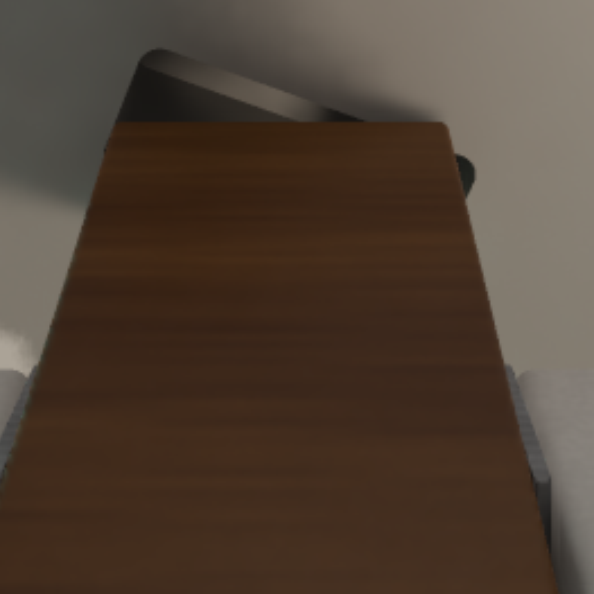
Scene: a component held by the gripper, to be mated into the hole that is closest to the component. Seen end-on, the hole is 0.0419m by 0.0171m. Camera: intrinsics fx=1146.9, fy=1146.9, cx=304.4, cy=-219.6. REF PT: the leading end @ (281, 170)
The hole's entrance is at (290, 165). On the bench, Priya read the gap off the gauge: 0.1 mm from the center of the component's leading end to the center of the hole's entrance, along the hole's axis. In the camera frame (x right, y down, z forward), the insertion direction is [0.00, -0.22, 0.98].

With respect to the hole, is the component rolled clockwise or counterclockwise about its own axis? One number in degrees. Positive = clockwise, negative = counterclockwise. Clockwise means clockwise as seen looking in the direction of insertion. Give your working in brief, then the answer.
Across its leading end, its midline runs from (125, 170) to (436, 170)
Matched to the hole, that would run from (134, 118) to (424, 221)
So it's rolled about 21° counterclockwise
=> -21

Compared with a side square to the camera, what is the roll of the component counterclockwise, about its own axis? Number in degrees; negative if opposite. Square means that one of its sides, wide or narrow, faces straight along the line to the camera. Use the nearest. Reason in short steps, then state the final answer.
Across its leading end, its midline runs from (125, 170) to (436, 170)
Square to the camera, that would run from (125, 165) to (436, 175)
So it's rolled about 2° counterclockwise
=> 2

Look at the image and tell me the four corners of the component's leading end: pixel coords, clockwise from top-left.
(124, 125), (437, 125), (435, 214), (127, 214)

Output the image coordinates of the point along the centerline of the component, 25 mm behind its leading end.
(275, 314)

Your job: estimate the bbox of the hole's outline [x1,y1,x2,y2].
[97, 42, 483, 282]

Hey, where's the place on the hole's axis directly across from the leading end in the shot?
(290, 166)

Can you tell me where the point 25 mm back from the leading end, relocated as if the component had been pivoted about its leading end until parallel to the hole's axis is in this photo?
(275, 314)

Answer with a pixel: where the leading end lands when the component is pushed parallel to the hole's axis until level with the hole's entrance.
(281, 169)

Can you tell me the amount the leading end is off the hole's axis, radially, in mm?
1.2
